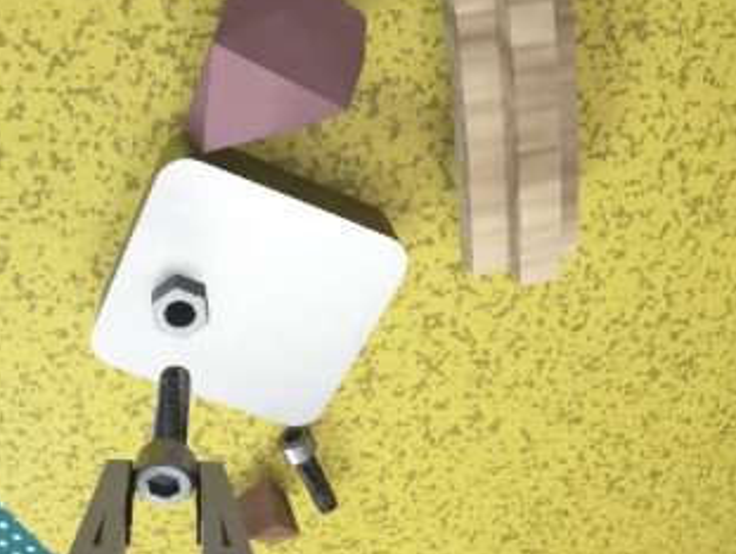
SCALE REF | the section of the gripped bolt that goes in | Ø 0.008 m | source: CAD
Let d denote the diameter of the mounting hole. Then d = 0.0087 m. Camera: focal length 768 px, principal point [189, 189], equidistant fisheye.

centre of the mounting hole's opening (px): [179, 314]
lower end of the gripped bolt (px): [175, 377]
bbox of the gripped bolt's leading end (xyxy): [159, 364, 191, 390]
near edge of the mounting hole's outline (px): [180, 300]
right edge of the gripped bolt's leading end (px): [191, 379]
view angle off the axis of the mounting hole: 30°
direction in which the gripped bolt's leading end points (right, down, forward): [0.05, -0.35, 0.93]
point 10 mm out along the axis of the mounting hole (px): [178, 333]
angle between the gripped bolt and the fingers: 3°
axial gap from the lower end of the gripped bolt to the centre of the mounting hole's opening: 28 mm
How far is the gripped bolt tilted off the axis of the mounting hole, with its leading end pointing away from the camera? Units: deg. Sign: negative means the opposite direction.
0
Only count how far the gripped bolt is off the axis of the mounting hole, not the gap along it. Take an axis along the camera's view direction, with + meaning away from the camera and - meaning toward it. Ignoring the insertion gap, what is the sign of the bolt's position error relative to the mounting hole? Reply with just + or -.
+
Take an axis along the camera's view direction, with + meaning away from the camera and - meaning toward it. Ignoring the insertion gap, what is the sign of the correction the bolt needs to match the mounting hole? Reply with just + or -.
-
